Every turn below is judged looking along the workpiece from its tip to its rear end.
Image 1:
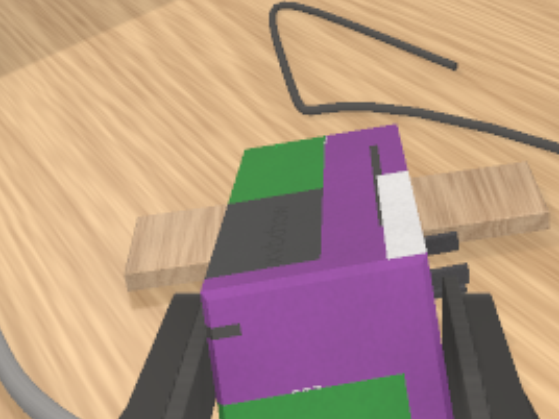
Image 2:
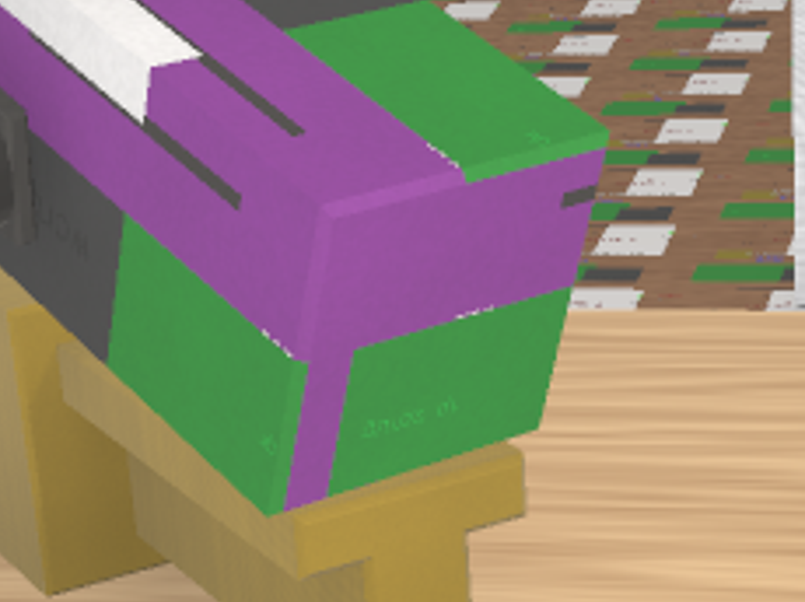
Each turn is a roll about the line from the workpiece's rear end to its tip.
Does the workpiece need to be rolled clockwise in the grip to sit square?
no
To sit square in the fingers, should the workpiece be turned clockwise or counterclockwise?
counterclockwise
